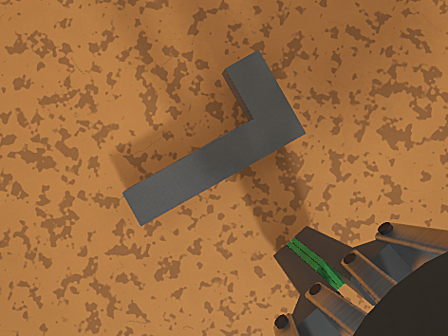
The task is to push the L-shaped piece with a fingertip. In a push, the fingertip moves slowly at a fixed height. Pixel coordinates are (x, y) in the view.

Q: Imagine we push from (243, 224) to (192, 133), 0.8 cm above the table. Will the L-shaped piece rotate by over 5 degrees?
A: Yes
